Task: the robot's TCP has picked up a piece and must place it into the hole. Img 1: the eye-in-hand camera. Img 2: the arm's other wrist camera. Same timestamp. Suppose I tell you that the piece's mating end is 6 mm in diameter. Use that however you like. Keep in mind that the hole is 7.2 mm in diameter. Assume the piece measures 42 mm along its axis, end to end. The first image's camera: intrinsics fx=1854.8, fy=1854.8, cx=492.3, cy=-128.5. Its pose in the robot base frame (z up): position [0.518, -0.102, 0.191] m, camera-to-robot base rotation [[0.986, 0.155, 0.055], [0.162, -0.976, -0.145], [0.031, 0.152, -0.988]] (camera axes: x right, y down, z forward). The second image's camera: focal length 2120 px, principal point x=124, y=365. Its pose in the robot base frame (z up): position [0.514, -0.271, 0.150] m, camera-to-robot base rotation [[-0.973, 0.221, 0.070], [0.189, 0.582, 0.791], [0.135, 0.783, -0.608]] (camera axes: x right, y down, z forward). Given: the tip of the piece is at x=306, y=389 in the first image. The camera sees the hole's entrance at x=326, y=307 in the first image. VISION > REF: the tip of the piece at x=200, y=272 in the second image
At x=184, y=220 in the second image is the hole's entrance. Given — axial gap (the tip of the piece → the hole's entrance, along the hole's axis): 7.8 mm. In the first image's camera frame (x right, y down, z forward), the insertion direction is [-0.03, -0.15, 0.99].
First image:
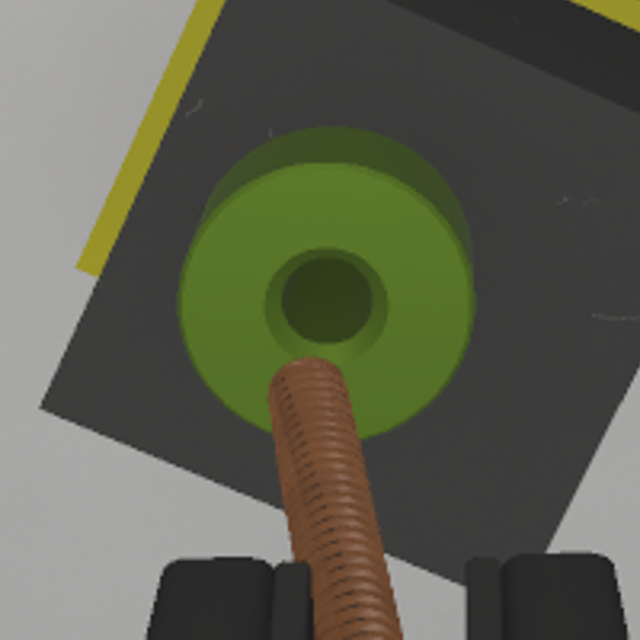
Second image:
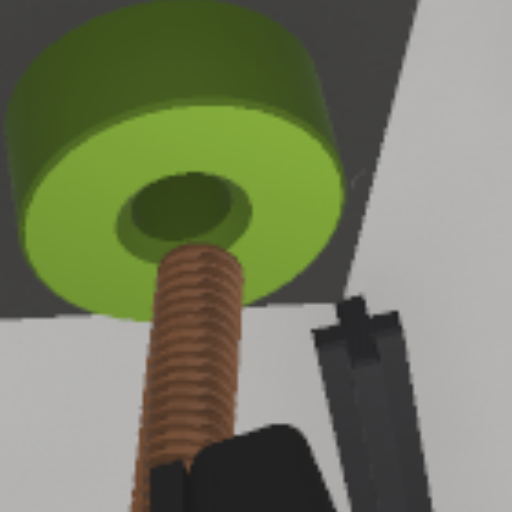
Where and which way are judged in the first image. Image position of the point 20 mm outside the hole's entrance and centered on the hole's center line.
x=309, y=420
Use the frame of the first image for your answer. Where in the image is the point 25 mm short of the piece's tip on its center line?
x=350, y=618
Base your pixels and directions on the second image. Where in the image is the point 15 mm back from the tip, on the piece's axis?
x=185, y=441
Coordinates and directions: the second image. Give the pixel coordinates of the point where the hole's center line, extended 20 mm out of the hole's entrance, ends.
x=231, y=450
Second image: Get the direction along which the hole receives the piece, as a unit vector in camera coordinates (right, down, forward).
[-0.13, -0.78, 0.61]
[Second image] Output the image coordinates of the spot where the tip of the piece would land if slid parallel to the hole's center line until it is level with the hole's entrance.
x=183, y=187
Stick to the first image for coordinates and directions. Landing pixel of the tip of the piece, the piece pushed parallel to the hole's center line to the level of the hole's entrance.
x=313, y=346
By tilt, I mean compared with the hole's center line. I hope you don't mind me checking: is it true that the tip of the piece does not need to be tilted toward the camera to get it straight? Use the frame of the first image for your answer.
Yes
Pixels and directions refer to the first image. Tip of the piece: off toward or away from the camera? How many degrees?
Toward, 8°
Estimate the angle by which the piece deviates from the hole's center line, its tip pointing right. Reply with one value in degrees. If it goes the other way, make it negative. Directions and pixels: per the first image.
-11
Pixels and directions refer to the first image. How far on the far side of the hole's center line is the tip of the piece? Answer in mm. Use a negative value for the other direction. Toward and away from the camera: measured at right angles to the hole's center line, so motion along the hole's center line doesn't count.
3
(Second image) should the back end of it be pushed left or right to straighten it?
right
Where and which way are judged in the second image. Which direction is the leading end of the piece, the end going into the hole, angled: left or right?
right
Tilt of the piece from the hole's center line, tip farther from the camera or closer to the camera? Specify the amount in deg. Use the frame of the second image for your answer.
Farther, 7°
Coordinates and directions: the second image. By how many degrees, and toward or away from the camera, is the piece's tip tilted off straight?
7 degrees, away from the camera.
